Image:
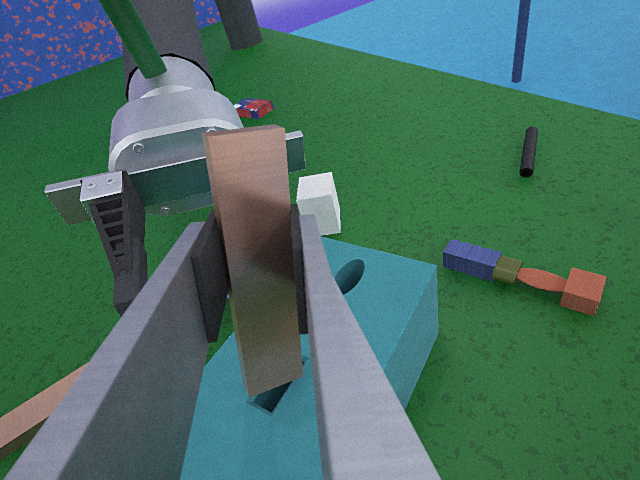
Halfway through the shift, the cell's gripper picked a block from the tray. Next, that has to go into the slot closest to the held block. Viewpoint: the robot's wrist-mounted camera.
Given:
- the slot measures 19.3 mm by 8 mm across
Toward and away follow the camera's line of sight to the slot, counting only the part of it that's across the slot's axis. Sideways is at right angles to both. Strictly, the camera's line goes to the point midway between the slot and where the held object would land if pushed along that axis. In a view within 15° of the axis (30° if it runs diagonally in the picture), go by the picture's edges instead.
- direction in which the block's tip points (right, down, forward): [0.04, 0.90, 0.43]

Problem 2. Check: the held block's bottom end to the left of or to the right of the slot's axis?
left

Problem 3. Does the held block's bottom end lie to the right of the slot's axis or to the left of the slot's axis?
left
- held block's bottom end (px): (273, 380)
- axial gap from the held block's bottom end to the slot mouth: 4.3 mm
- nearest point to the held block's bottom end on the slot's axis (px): (274, 372)
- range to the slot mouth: 13.7 cm

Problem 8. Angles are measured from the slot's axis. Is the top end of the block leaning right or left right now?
Right

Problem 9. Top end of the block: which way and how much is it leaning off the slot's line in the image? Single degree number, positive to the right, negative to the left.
16°
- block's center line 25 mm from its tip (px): (265, 315)
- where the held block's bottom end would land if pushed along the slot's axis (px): (277, 386)
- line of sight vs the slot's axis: 34 degrees
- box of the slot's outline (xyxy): [251, 351, 304, 410]
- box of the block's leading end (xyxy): [242, 363, 303, 398]

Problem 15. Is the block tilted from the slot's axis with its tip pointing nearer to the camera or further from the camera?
nearer

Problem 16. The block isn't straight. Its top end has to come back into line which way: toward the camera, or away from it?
toward

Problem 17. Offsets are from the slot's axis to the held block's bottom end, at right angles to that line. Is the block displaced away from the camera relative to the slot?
No

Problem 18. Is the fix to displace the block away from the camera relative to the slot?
Yes

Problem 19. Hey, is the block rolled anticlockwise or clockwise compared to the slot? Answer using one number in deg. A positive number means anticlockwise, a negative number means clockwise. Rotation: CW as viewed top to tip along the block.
-29

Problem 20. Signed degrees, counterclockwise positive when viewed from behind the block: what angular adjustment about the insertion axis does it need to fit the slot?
+29
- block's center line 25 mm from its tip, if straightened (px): (247, 334)
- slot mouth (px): (278, 379)
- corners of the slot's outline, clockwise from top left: (285, 351), (304, 359), (270, 410), (251, 400)
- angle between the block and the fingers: 90 degrees

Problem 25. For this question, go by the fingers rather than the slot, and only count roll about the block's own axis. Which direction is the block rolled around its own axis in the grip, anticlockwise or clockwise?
anticlockwise
